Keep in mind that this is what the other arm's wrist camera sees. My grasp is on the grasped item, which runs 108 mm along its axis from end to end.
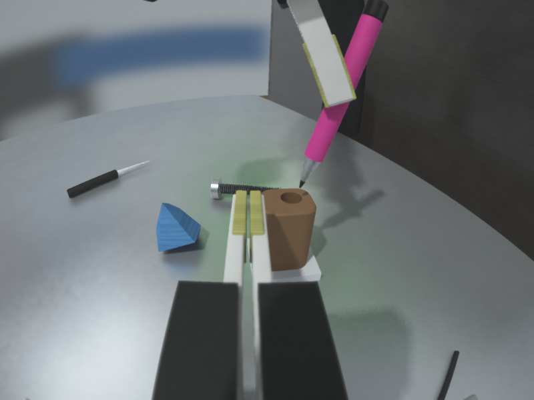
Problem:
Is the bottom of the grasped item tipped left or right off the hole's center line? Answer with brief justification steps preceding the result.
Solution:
Bottom at [299, 187]
50 mm back along its center line: [336, 104]
If it were straight, that would be at [308, 97]
The difference has a component of 28.6 px right
At about 2.04 px/mm, that's 28.6 / 2.04 = 14.0 mm
Its rear end leans asin(14.0 / 50) = 16° that way, so its bottom points left
Final answer: Left
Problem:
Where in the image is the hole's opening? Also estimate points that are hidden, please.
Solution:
[291, 197]
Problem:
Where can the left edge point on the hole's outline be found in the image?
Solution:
[280, 196]
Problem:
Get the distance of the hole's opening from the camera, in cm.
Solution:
14.7 cm
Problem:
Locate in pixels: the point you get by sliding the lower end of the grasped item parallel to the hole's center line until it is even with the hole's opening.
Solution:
[298, 198]
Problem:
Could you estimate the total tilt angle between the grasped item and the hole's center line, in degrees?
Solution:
16°
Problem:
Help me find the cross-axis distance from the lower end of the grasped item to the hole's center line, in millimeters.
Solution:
4.2 mm
